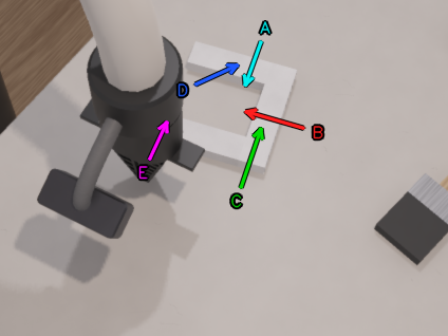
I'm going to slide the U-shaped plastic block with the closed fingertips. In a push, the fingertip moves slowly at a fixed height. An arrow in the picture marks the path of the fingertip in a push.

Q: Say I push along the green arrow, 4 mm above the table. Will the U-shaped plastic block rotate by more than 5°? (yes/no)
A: yes
